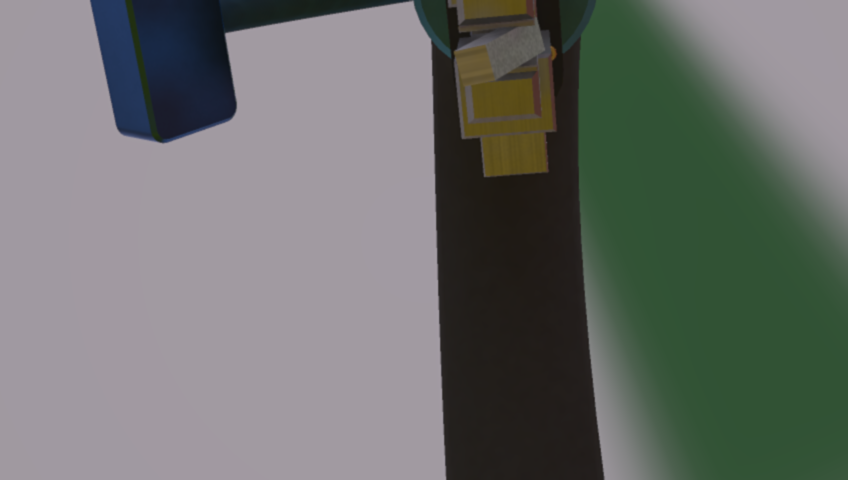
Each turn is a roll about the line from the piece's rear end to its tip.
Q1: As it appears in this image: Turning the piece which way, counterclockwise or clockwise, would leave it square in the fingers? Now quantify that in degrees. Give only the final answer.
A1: Clockwise, 11°

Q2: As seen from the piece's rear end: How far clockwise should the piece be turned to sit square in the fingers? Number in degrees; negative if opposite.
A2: -11

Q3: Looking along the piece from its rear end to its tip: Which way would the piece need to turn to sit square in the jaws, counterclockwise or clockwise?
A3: Counterclockwise
